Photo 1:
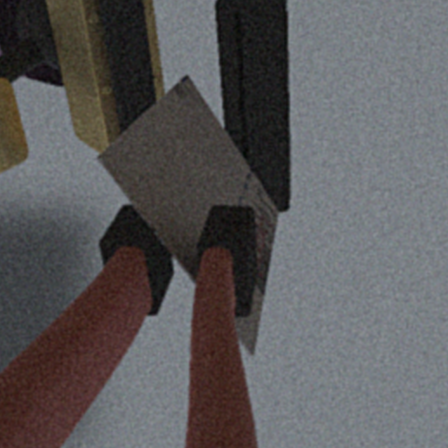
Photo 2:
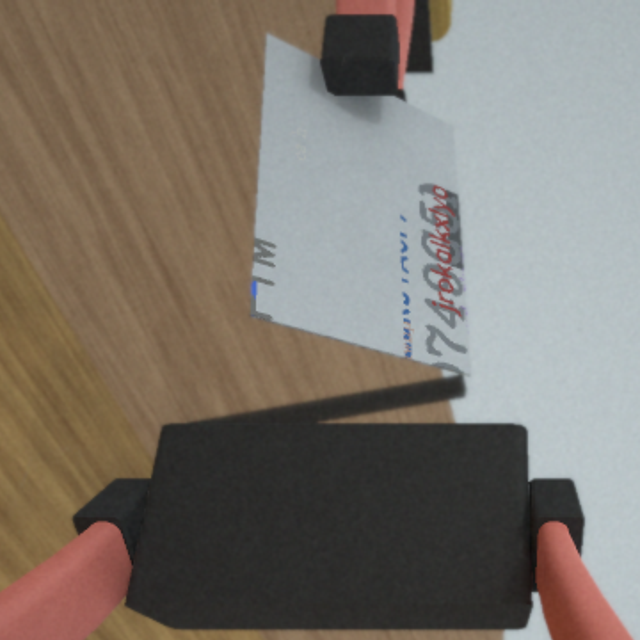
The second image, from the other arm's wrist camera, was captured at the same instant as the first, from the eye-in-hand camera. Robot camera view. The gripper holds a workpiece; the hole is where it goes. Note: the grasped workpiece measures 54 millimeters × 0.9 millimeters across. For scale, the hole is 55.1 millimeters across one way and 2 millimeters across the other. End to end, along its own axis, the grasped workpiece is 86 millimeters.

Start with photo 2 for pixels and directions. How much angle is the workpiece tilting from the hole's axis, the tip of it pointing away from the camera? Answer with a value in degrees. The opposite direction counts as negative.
+1
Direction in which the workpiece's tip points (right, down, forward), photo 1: [0.02, -0.47, 0.88]
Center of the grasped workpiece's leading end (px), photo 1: (234, 146)
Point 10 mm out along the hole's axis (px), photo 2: (322, 401)
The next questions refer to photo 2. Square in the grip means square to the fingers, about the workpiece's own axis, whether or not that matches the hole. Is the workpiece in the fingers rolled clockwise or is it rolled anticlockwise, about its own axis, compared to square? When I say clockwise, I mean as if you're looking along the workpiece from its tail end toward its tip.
Anticlockwise
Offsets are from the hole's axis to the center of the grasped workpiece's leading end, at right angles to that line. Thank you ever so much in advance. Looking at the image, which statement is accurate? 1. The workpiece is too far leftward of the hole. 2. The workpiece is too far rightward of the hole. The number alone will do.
2
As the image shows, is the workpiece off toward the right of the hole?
Yes
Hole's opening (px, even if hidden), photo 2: (318, 440)
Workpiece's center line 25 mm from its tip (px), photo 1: (223, 171)
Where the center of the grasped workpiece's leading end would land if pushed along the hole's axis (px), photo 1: (240, 124)
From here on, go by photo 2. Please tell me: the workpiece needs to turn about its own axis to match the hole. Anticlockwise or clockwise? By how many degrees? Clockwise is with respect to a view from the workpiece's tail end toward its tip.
31 degrees clockwise
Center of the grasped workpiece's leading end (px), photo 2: (370, 349)
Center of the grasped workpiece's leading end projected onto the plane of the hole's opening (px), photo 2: (363, 437)
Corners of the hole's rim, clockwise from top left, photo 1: (234, 14), (240, 14), (249, 167), (244, 167)
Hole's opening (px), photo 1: (242, 95)
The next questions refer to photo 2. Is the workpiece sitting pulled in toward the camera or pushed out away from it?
Pulled in toward the camera, 3.9 mm.
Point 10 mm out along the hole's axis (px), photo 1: (240, 104)
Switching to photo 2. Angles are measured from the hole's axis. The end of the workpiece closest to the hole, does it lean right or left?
It leans right.
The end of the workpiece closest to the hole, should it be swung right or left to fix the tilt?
It should be swung left.
